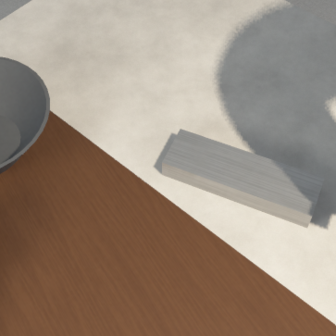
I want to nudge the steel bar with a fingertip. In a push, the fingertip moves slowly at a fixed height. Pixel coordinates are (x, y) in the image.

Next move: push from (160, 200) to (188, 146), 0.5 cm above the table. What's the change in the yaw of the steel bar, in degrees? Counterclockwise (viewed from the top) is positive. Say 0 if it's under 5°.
-27
